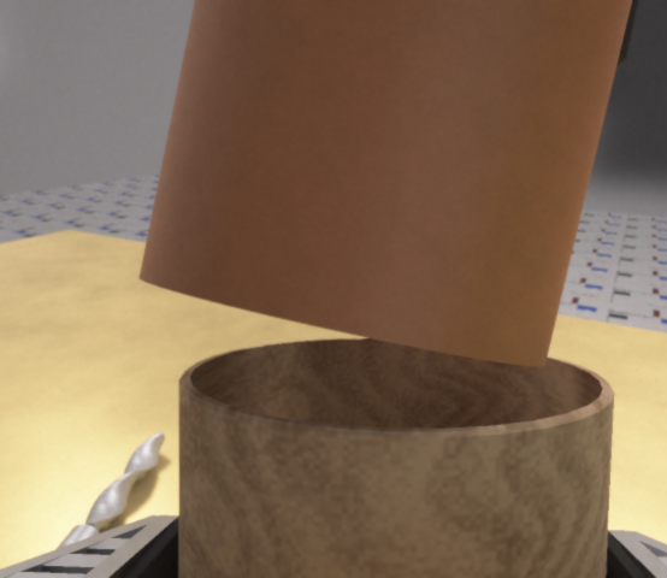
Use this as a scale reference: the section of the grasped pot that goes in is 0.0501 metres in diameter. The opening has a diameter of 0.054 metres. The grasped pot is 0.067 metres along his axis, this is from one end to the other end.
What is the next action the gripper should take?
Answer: Swing the grasped pot's back end 11° to the left and 4° nearer to the camera, pivoting on its leading end. Shift the grasped pot 6.6 mm to the right and 5.4 mm further from the camera. Then guide it straight in.
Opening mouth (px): [395, 367]
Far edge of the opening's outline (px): [389, 338]
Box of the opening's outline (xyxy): [190, 338, 602, 428]
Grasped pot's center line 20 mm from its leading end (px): [380, 168]
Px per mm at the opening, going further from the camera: 1.5
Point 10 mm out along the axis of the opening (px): [396, 296]
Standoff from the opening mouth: 7.3 mm
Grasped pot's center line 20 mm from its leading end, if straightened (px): [350, 162]
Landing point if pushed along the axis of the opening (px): [346, 375]
